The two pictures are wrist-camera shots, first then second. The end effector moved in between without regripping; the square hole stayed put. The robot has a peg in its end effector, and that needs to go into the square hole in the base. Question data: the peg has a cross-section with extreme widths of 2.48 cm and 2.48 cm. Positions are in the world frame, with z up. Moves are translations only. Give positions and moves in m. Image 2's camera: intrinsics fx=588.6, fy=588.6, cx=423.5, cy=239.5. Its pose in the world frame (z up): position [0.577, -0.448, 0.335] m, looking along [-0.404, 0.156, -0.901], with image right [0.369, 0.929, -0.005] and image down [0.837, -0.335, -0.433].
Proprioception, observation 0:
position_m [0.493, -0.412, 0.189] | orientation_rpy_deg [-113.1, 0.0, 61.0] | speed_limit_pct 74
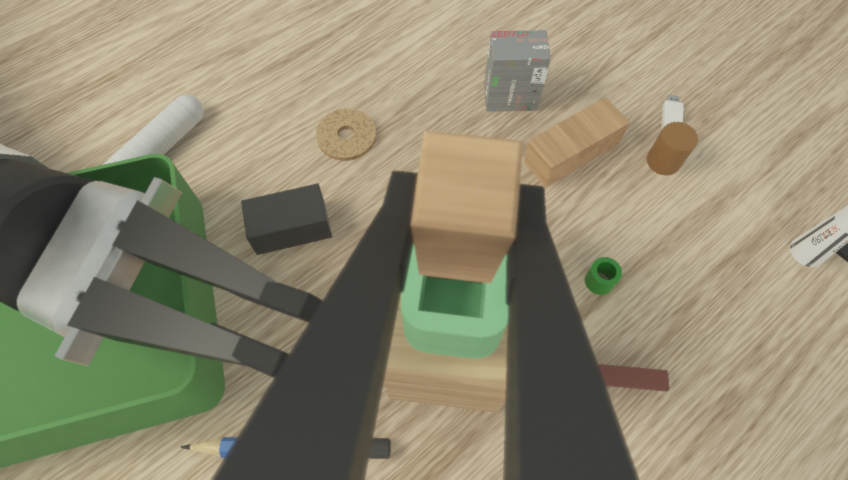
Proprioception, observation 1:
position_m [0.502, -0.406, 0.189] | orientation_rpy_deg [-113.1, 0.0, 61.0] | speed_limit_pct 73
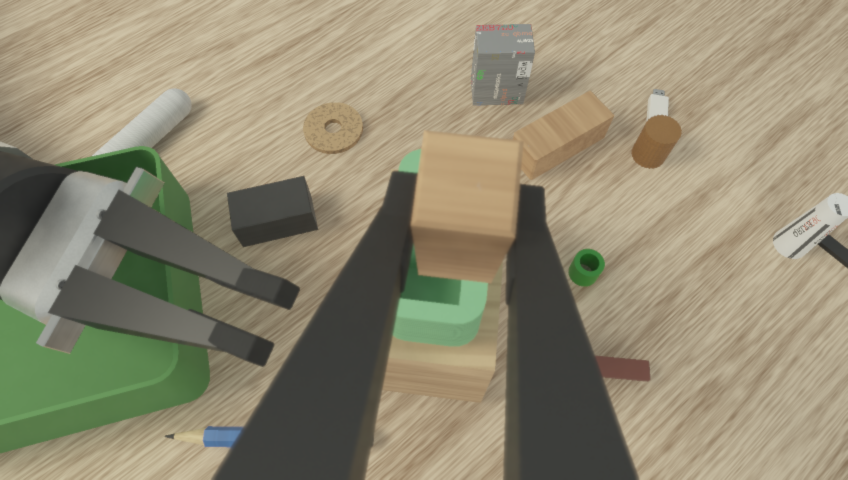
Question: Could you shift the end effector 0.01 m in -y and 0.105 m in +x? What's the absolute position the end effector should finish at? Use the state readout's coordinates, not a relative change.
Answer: [0.607, -0.416, 0.189]
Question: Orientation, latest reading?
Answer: [-113.1, 0.0, 61.0]
